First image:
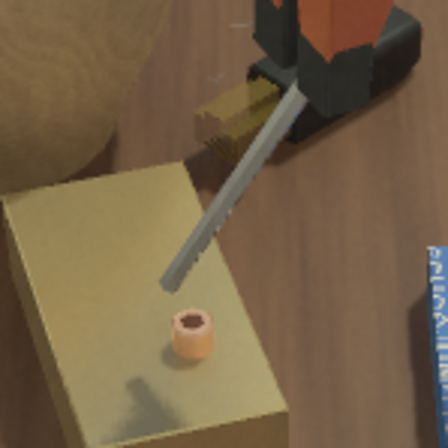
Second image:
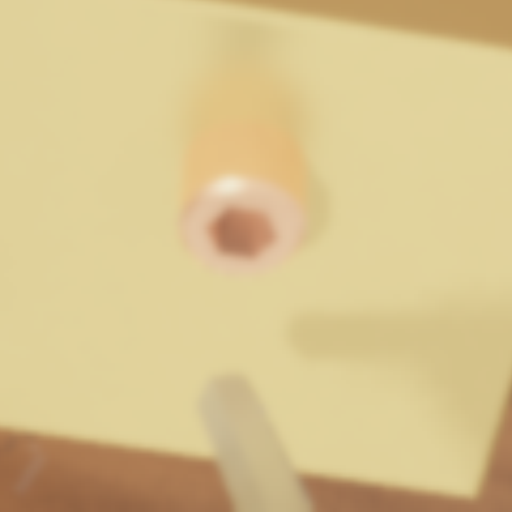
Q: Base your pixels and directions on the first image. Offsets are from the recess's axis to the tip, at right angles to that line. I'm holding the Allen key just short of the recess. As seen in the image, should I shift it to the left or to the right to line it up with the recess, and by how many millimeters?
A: To the right, 4 mm

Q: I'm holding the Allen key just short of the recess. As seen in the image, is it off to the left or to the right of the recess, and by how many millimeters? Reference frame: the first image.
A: To the left, 4 mm

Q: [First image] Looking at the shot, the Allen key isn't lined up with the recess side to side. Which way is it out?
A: Left

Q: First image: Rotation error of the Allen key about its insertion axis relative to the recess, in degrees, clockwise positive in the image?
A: -12

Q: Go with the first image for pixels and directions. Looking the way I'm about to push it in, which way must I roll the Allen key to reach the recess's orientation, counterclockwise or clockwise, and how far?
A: Clockwise, 12°.

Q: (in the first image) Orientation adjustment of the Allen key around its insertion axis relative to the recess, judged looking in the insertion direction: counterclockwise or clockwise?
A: clockwise

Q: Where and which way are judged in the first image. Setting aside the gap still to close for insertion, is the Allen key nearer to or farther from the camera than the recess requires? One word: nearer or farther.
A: nearer

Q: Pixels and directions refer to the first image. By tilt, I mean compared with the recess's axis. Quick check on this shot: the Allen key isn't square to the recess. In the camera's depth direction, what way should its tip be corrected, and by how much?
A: Away from the camera, 7°

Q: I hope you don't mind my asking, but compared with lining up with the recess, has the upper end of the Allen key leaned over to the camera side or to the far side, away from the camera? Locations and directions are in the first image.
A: Far side

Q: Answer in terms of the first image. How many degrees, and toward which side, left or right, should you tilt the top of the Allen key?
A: 33 degrees, left
